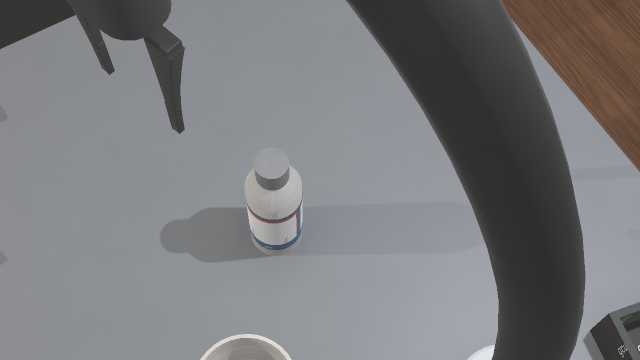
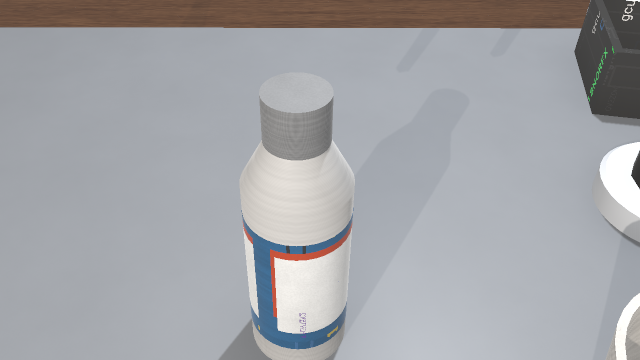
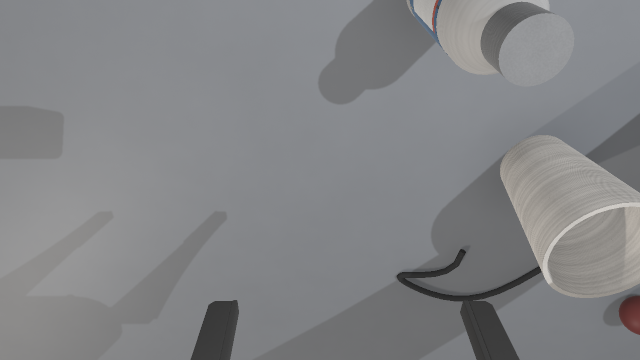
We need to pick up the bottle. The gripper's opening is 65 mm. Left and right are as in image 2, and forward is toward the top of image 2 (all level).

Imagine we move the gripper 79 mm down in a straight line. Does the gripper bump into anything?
No
